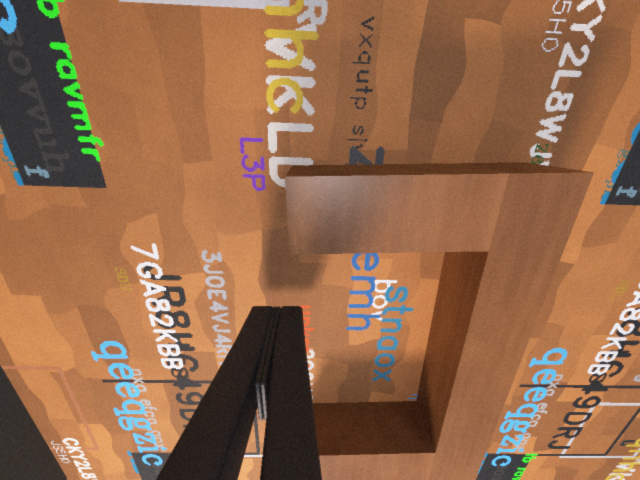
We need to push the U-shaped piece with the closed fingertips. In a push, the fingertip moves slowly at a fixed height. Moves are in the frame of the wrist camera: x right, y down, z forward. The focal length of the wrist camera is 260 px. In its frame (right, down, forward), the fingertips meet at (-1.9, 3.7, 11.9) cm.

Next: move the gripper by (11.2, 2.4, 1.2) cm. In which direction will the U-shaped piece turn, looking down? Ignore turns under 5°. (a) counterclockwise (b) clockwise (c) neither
c
